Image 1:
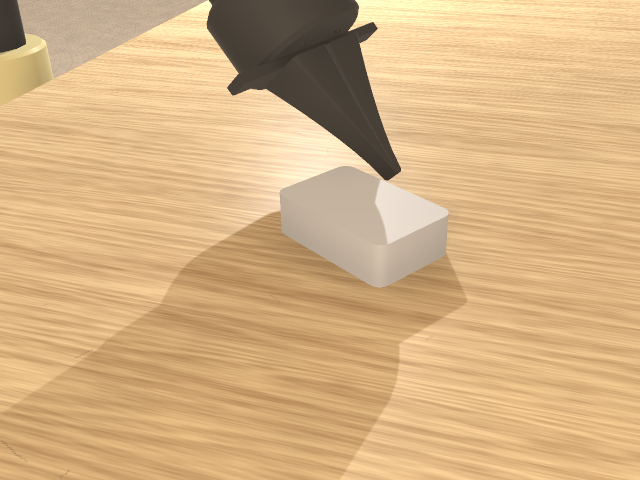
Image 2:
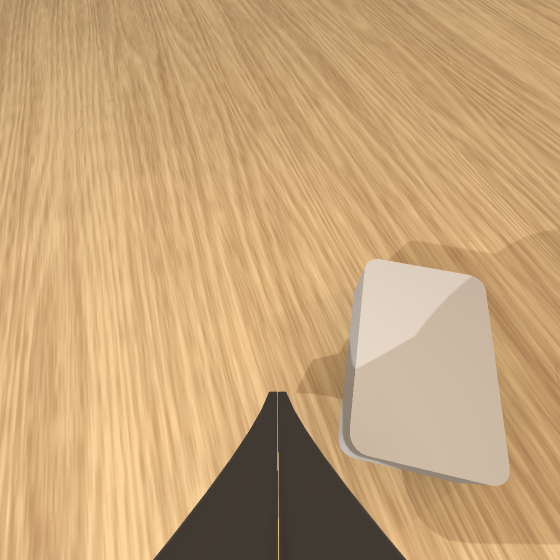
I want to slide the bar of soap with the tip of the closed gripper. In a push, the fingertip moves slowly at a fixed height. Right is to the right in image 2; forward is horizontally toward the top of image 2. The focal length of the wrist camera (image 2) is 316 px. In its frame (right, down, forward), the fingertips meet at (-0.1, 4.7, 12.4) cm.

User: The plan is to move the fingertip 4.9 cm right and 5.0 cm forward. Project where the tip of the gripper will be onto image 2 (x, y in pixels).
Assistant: (380, 288)

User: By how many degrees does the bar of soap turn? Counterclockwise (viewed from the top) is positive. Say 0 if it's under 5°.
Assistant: -12
